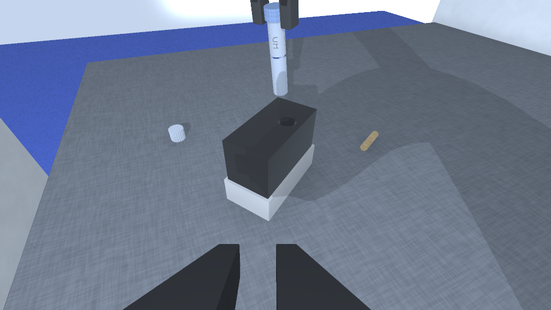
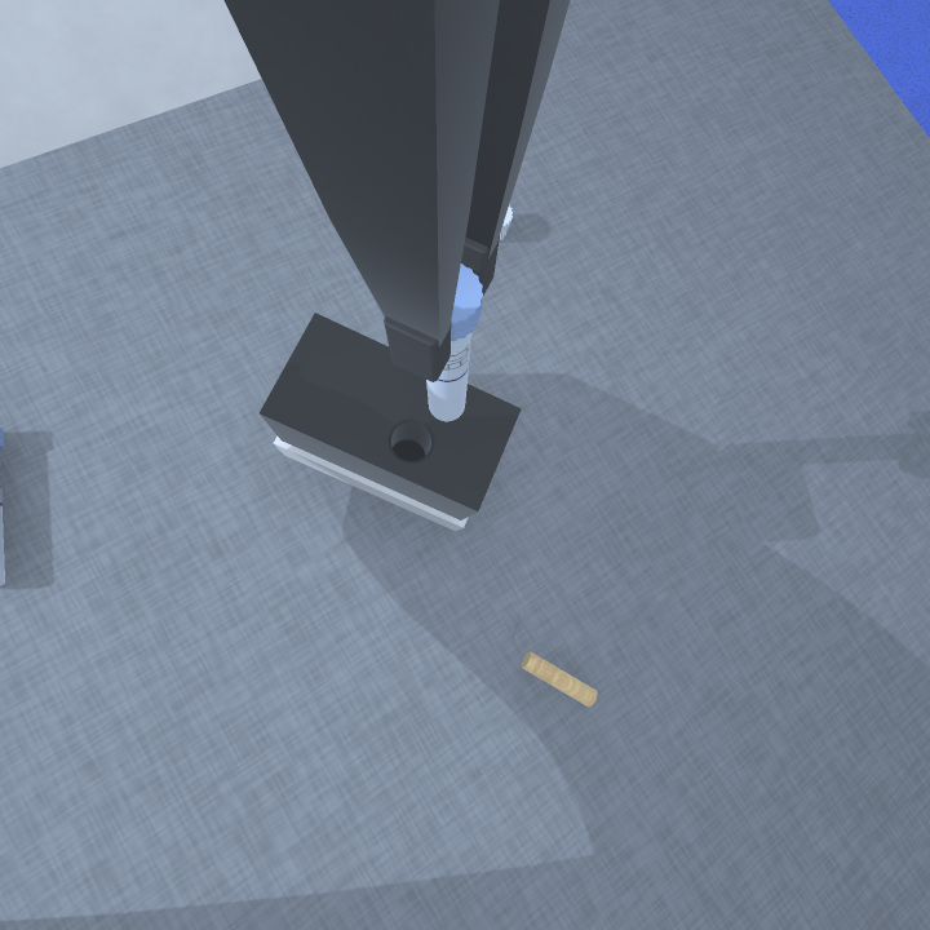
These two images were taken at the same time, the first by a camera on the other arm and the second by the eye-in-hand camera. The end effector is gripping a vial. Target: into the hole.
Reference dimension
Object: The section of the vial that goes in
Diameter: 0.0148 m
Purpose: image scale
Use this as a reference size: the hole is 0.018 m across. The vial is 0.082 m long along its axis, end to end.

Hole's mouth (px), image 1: [287, 120]
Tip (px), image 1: [280, 92]
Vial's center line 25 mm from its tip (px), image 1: [279, 70]
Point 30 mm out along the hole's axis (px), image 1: [288, 95]
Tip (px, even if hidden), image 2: [446, 405]
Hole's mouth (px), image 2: [411, 441]
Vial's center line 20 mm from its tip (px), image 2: [447, 385]
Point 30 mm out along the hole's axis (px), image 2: [415, 424]
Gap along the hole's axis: 25.8 mm
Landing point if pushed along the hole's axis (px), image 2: [440, 421]
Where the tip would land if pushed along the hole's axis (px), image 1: [279, 113]
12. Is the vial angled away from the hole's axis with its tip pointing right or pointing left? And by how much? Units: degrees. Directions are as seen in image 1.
5 degrees right
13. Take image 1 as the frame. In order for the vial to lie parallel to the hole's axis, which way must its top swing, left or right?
Right
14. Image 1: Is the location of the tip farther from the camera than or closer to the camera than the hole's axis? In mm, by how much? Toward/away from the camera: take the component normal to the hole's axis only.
13.5 mm farther
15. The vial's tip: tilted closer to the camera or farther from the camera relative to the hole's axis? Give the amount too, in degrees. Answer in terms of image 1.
6 degrees farther
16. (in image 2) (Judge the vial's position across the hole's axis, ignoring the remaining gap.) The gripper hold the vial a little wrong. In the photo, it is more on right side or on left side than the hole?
Right side
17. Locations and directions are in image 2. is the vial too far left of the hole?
no
